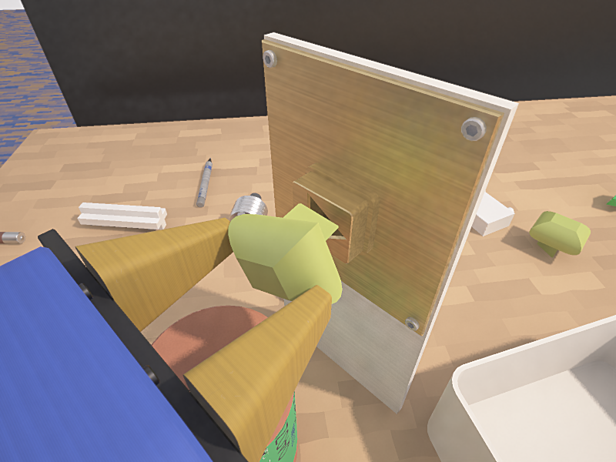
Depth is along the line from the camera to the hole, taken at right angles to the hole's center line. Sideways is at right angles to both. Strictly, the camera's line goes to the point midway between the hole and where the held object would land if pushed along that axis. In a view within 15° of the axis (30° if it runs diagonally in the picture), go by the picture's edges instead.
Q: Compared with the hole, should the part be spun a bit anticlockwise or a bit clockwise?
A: clockwise

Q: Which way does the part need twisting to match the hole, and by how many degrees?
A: Clockwise, 22°

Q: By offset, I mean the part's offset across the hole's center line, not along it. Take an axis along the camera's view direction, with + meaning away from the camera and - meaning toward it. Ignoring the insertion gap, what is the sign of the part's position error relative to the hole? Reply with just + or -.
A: -

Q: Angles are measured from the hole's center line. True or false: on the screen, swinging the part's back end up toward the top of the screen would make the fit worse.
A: False

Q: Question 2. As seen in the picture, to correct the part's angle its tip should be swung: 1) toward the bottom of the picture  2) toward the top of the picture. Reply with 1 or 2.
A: 1
